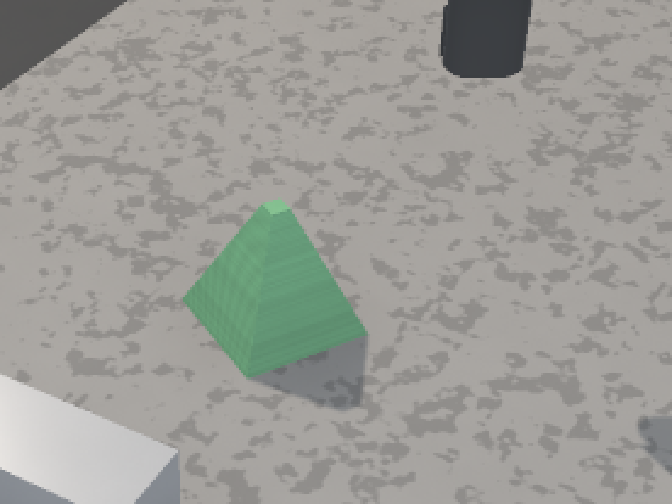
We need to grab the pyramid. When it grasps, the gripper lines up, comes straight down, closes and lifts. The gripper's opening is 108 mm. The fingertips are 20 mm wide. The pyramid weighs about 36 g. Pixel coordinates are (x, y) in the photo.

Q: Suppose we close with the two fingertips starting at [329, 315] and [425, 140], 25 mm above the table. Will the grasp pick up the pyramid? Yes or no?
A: No
